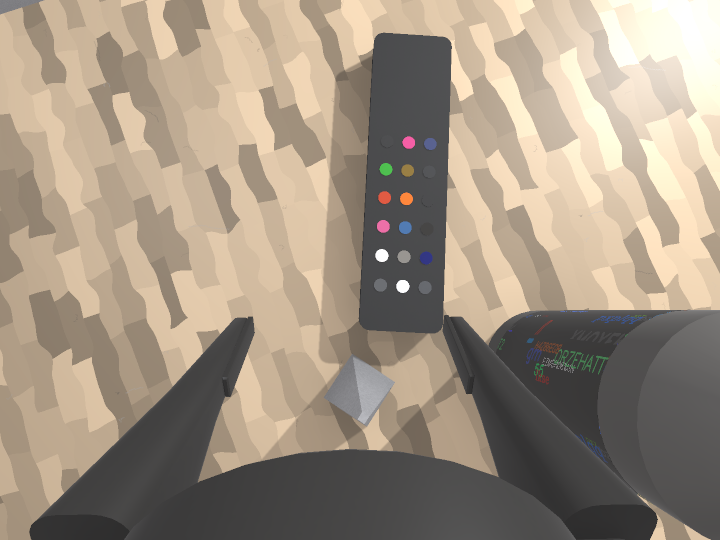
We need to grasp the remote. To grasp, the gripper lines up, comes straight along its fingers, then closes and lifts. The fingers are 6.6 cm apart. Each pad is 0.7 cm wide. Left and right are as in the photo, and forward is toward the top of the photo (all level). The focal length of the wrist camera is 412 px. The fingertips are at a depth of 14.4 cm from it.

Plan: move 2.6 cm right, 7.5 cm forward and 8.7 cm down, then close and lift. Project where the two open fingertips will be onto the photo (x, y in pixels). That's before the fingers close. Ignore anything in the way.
(337, 188) and (450, 188)

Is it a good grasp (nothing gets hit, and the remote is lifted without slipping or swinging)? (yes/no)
yes
